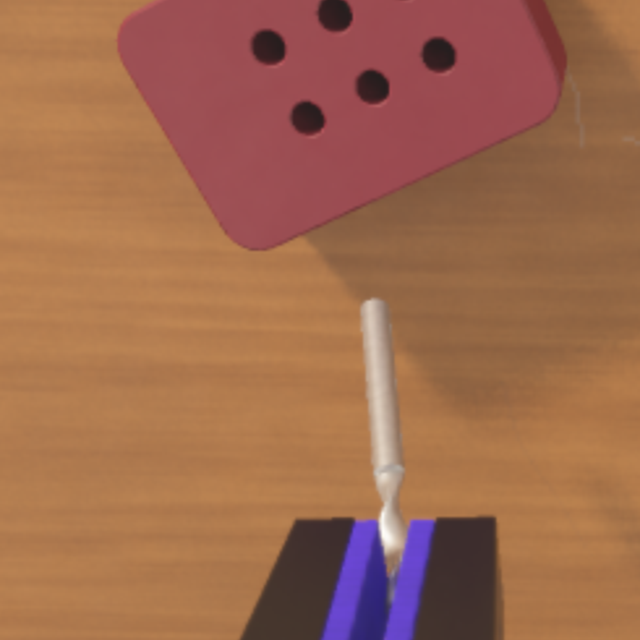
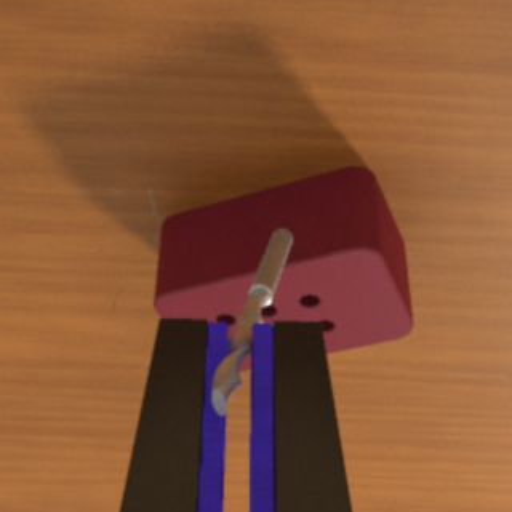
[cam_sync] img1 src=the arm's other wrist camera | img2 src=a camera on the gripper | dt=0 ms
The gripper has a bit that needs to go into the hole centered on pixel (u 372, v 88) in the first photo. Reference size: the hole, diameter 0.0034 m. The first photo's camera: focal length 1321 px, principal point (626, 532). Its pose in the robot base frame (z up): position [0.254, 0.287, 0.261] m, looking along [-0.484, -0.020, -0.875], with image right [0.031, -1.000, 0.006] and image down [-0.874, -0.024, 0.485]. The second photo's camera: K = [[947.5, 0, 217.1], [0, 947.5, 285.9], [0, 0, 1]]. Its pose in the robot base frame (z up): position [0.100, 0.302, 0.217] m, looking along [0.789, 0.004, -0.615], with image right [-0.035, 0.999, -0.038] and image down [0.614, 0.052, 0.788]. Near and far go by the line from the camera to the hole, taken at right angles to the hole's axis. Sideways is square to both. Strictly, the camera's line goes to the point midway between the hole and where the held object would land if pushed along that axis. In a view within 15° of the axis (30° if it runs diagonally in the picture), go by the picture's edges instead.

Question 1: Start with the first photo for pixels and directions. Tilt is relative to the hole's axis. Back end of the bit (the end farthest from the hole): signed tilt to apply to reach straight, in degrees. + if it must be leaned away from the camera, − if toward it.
-19.2°

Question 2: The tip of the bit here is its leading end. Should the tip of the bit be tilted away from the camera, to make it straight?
Yes

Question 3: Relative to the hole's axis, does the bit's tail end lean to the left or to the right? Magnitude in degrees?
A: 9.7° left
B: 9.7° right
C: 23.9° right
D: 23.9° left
C

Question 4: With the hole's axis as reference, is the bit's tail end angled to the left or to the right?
Right

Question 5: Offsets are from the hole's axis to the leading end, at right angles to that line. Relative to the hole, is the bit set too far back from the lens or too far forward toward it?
Too far back from the lens, 18.9 mm.

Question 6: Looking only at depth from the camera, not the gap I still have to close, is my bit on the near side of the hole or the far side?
It's on the far side.

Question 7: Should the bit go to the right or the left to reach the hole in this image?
The left

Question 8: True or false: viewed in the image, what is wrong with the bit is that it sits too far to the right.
True
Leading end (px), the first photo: (375, 306)
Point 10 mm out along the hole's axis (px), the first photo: (355, 108)
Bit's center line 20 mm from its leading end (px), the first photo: (388, 457)
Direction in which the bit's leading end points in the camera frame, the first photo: [-0.16, -0.84, 0.52]
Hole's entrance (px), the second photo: (266, 311)
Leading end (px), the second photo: (282, 237)
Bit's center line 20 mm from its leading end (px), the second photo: (262, 289)
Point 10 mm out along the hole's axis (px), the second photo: (266, 361)
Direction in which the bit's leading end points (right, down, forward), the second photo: [0.19, -0.38, 0.90]
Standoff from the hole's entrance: 0.27 cm
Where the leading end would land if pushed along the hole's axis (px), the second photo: (282, 223)
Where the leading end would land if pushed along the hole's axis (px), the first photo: (379, 298)
